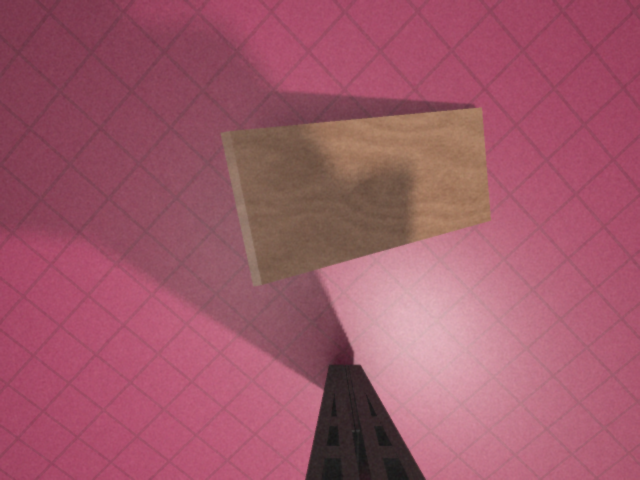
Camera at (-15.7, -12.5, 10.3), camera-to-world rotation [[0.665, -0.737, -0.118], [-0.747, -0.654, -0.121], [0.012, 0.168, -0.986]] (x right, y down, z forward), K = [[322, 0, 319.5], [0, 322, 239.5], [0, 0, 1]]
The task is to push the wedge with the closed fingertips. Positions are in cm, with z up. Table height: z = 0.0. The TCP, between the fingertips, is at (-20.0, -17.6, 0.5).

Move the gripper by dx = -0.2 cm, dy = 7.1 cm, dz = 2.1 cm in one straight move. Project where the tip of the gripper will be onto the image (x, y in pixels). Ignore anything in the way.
(132, 269)

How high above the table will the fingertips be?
2.6 cm

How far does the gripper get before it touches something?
All the way

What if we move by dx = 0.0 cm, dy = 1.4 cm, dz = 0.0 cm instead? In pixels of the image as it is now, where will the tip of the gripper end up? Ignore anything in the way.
(313, 358)

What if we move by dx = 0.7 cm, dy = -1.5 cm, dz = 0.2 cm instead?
(392, 399)
